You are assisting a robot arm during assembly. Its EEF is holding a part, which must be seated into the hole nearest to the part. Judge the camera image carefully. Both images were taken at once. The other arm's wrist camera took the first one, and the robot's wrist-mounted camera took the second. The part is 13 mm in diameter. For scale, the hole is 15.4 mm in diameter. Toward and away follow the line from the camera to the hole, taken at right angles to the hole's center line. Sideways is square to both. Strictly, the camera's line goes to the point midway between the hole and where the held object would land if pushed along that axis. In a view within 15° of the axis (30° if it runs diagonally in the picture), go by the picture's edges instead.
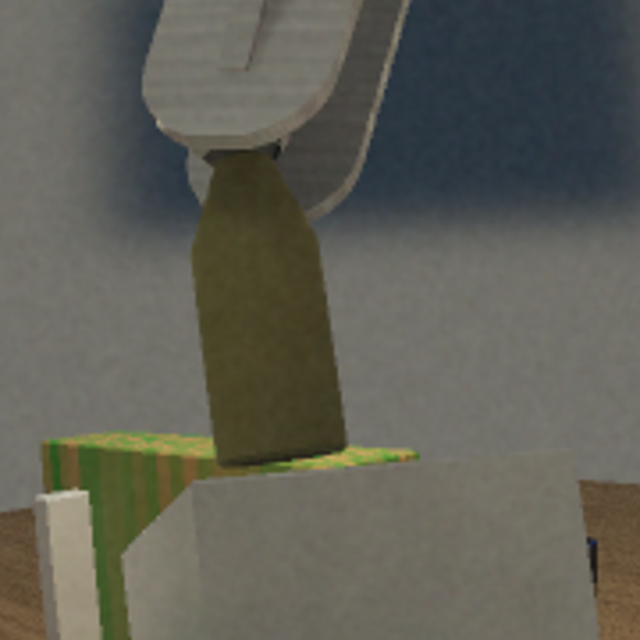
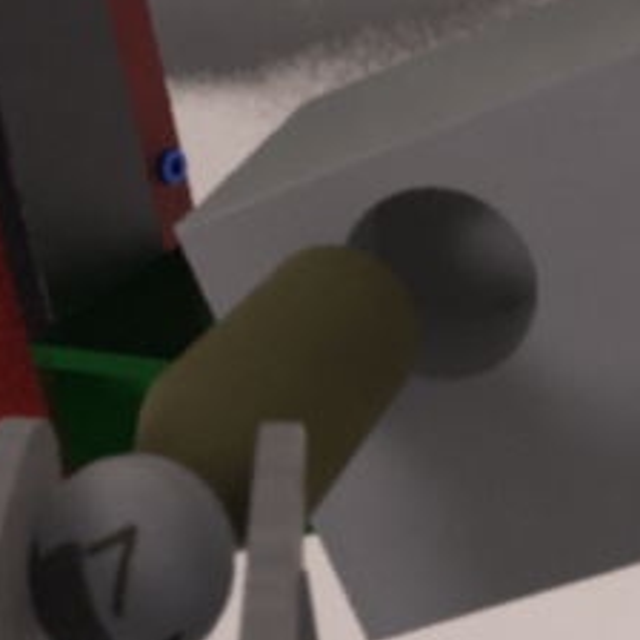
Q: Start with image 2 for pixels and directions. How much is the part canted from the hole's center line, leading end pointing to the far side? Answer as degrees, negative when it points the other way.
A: -2

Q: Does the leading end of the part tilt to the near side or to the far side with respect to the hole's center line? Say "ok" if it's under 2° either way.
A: near side

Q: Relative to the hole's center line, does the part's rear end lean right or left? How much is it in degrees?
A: left, 5°

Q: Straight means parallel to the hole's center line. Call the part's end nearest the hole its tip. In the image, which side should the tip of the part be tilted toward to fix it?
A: Left

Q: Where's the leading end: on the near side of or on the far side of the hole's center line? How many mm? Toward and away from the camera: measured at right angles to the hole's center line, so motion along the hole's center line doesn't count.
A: far side, 5.7 mm

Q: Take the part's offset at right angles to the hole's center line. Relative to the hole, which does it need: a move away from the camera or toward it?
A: toward
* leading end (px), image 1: (282, 459)
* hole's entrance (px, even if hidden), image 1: (272, 495)
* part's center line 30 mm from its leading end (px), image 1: (244, 171)
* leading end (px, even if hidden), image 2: (341, 325)
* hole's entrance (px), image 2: (437, 284)
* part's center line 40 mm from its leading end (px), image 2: (97, 602)
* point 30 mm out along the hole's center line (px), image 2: (343, 466)
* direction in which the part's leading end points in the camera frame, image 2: [0.33, -0.17, 0.93]
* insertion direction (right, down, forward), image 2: [0.24, -0.18, 0.95]
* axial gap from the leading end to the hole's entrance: 2.6 mm
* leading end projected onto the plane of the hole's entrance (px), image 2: (349, 312)
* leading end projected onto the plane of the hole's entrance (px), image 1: (286, 486)
